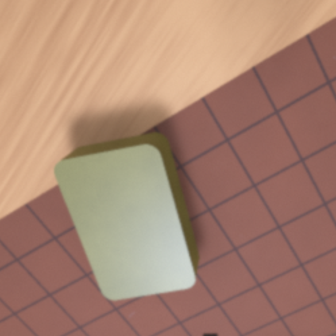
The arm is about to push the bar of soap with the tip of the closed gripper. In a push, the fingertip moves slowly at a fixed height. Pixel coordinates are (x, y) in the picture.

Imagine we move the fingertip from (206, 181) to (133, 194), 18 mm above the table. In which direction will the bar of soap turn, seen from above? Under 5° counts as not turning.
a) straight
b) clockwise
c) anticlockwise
c
